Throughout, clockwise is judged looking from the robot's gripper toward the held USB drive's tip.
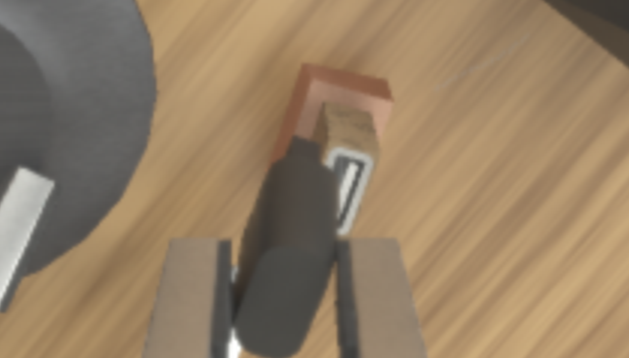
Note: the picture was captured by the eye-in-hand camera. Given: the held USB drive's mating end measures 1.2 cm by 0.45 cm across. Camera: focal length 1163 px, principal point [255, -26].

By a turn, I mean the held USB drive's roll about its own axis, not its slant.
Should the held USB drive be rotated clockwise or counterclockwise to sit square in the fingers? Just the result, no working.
counterclockwise
